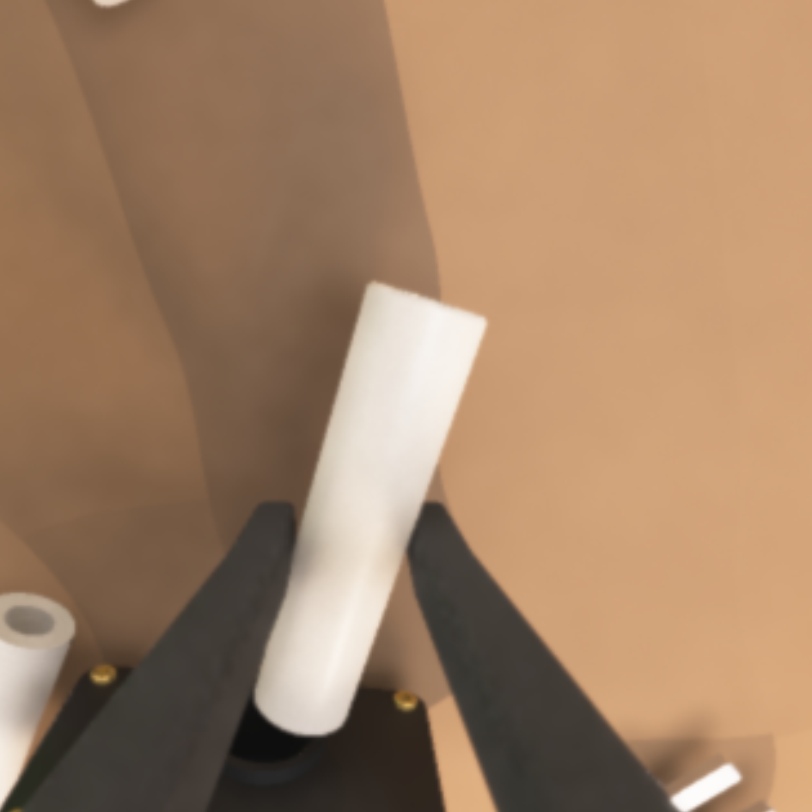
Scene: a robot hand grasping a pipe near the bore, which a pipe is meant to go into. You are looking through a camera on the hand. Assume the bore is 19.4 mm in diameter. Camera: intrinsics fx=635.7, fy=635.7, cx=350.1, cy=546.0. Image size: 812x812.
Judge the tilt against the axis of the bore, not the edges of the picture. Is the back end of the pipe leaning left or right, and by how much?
Right, 10°

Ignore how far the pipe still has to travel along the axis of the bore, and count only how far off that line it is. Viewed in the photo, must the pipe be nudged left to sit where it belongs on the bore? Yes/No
Yes

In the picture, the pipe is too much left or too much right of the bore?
Too much right
